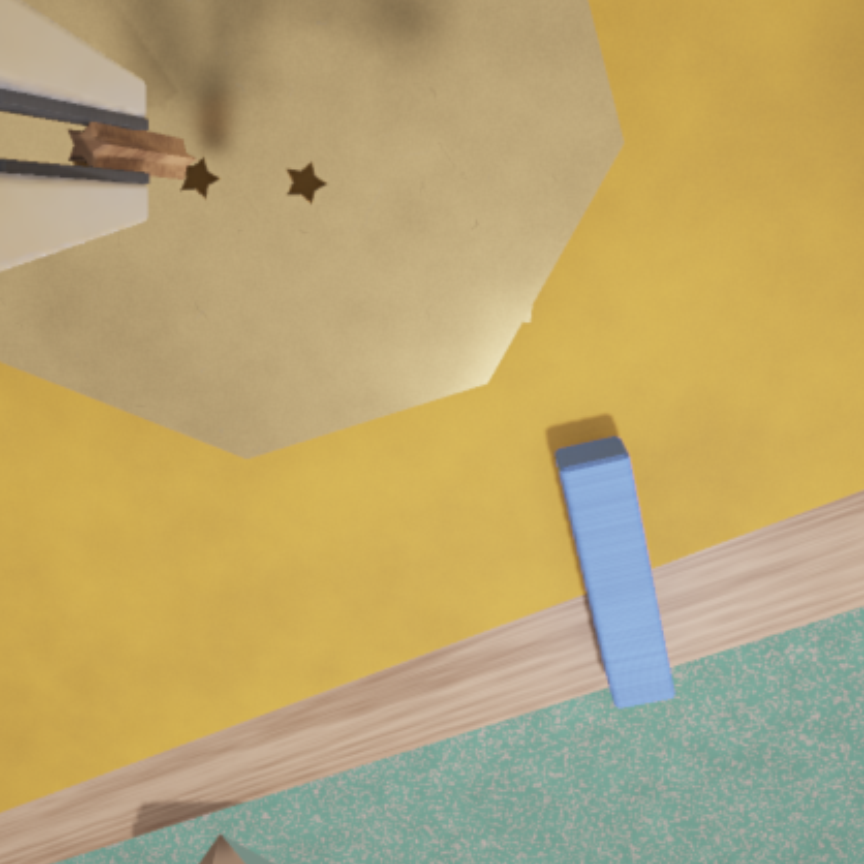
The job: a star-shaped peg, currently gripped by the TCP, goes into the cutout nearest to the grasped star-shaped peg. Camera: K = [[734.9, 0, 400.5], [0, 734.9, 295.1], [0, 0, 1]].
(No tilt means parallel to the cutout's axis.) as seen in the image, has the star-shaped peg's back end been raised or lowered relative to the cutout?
it's been raised.
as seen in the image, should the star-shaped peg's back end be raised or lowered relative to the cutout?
it should be lowered.
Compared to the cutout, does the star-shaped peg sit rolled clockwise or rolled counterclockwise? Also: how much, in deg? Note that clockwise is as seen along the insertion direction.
Counterclockwise, 3°
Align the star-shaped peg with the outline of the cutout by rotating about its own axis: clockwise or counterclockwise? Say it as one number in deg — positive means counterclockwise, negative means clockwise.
-3
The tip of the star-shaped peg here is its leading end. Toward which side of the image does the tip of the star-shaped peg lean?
Right
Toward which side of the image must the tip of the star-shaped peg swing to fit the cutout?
Left
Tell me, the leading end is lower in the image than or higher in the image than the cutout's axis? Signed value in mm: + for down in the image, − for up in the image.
-7.8
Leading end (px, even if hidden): [178, 159]
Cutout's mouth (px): [197, 177]
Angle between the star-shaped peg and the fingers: 6°
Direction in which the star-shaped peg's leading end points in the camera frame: [0.19, -0.10, 0.98]
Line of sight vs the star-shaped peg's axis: 28°
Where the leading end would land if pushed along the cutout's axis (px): [196, 149]
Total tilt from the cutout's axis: 18°
